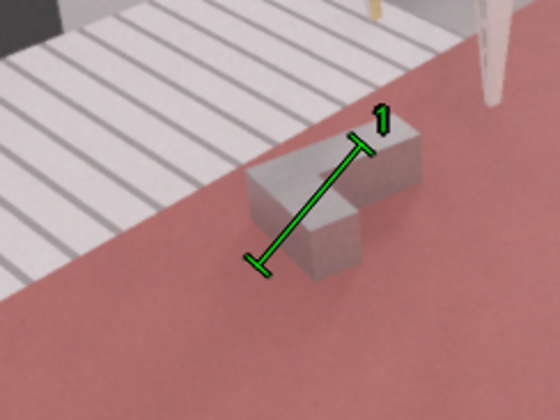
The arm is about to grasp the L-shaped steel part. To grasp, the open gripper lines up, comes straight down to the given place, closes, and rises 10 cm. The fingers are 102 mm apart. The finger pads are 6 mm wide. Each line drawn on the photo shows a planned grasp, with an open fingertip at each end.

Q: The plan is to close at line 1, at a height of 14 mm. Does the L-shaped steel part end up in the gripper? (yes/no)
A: no
